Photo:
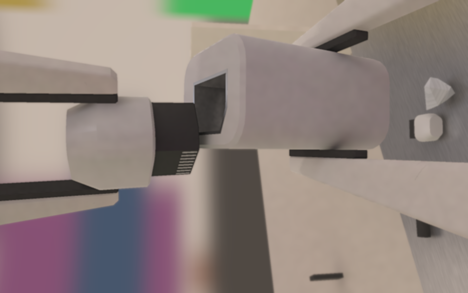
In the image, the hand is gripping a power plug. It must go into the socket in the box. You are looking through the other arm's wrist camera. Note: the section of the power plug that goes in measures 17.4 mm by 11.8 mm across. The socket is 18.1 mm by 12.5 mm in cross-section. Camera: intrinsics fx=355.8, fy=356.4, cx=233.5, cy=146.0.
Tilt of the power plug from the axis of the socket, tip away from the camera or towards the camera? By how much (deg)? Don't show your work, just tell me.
Towards, 9°

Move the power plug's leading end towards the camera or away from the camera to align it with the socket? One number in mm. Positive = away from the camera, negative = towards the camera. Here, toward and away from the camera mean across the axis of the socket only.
-5.7

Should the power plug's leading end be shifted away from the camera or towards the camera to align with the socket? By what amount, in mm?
Towards, 5.7 mm

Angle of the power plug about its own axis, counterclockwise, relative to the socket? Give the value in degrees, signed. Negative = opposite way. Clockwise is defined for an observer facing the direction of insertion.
32

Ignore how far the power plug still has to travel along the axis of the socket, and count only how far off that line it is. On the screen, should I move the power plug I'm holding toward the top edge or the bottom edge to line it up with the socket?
top

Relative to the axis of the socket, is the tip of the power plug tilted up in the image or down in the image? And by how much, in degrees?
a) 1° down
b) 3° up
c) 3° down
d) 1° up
b

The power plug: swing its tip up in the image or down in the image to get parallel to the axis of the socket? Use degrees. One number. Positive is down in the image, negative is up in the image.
3

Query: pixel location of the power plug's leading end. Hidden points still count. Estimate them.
(191, 142)

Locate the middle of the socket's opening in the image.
(208, 105)

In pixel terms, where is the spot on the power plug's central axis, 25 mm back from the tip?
(85, 145)

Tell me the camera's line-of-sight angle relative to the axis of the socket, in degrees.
66°

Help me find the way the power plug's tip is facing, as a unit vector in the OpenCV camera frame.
[0.94, -0.03, 0.34]

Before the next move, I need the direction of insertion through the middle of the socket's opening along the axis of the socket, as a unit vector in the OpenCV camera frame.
[0.88, 0.01, 0.48]

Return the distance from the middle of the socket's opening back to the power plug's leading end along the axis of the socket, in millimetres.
1.7 mm

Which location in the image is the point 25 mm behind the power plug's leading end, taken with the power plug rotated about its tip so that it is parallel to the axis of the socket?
(85, 140)

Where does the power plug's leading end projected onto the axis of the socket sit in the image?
(202, 105)

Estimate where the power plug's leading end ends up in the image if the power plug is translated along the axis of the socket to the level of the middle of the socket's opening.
(197, 142)

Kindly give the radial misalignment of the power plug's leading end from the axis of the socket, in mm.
10.9 mm

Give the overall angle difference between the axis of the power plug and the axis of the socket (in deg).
9°
